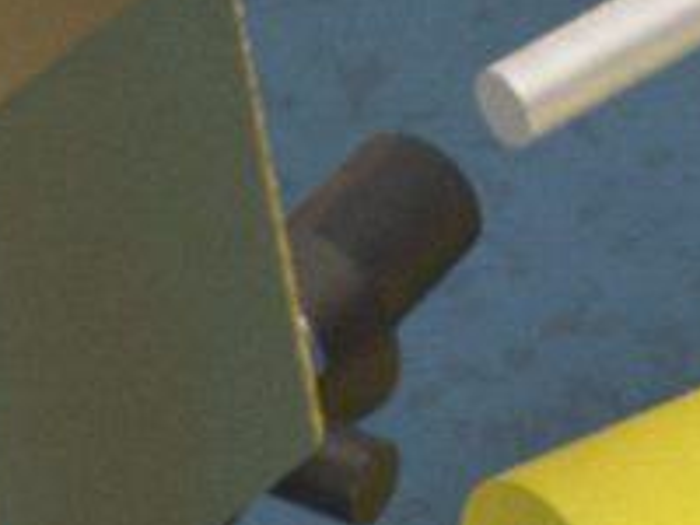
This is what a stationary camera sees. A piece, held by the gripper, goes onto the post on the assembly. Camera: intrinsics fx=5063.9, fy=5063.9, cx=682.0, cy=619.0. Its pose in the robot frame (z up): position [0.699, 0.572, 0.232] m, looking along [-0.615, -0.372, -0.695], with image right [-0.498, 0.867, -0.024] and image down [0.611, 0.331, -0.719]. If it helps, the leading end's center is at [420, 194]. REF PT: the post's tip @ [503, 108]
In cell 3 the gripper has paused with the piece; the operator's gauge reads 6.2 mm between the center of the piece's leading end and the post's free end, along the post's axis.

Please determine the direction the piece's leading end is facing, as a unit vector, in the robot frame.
[-1.00, -0.01, -0.03]

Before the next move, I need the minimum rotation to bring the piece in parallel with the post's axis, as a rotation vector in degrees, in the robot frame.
[1, 2, -19]

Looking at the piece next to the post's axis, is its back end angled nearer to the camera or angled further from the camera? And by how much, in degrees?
Nearer, 15°

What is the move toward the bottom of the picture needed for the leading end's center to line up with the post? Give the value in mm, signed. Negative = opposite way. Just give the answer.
-2.1

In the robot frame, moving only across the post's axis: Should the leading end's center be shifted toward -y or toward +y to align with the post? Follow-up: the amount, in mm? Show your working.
Move toward the bottom of the picture ≈ -2.1 mm, along [0.23, 0.67, -0.71]
Move further from the camera ≈ -3.4 mm, along [-0.23, -0.67, -0.71]
y: -2.1 × 0.67 + -3.4 × -0.67 = 0.9 mm
So: +y, 0.9 mm

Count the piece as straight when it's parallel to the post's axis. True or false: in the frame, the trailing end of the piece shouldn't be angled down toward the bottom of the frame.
True

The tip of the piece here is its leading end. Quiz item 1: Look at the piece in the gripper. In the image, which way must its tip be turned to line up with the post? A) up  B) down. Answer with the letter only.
B

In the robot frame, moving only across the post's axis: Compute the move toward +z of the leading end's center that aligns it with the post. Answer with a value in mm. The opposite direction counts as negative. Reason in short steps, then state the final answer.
Move toward the bottom of the picture ≈ -2.1 mm, along [0.23, 0.67, -0.71]
Move further from the camera ≈ -3.4 mm, along [-0.23, -0.67, -0.71]
z: -2.1 × -0.71 + -3.4 × -0.71 = 3.9 mm
So: 3.9

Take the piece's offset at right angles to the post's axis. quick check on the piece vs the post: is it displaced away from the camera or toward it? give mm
away from the camera, 3.4 mm

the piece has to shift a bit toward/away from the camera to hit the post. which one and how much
toward, 3.4 mm
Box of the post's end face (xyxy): [475, 70, 530, 147]
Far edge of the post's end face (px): [485, 119]
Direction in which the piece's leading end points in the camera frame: [0.49, -0.59, 0.64]
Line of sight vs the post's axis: 61°
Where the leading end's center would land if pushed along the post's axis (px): [496, 151]
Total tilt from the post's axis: 19°
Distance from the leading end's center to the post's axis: 4.0 mm
